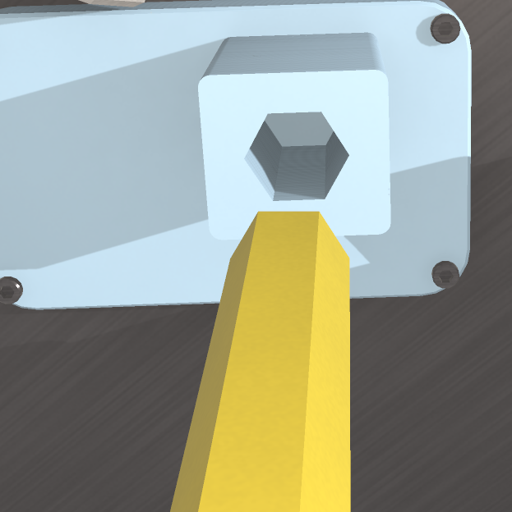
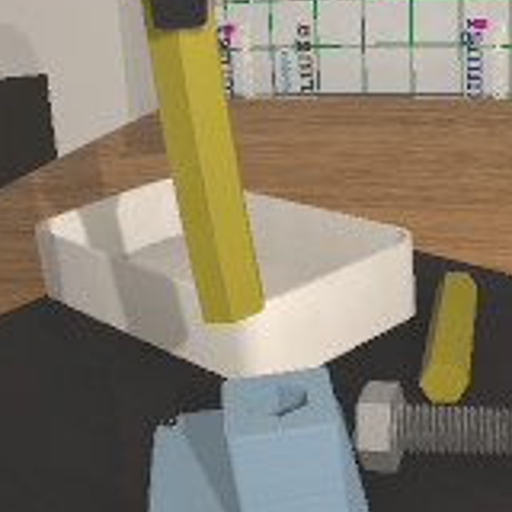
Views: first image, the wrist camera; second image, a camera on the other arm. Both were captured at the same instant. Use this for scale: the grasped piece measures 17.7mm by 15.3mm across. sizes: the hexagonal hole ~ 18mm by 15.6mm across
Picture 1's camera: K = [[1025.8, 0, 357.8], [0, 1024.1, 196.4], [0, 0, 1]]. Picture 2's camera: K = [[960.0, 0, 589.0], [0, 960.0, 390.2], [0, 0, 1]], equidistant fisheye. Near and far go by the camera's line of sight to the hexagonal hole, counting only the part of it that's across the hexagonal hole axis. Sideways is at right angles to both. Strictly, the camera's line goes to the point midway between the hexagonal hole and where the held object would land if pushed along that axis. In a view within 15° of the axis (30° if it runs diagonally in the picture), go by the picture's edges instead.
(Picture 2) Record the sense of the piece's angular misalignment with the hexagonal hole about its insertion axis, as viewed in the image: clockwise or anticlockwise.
clockwise
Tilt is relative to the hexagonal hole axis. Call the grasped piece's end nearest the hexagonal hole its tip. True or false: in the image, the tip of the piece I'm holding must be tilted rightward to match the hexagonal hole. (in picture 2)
False
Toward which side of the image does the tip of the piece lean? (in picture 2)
Right
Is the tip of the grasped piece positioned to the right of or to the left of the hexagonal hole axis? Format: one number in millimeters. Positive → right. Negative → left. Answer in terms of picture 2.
-7.9
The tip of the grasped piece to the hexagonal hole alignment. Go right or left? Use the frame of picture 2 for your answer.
right
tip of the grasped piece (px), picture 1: [289, 258]
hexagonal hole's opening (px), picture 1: [296, 157]
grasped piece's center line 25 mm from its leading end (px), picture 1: [279, 347]
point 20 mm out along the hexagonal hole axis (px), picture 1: [292, 193]
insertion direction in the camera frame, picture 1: [-0.03, -0.32, 0.95]
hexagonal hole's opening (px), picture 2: [278, 400]
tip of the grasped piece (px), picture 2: [234, 309]
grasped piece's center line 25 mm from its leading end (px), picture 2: [214, 214]
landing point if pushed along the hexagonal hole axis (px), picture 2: [248, 403]
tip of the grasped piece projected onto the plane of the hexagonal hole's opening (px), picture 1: [295, 201]
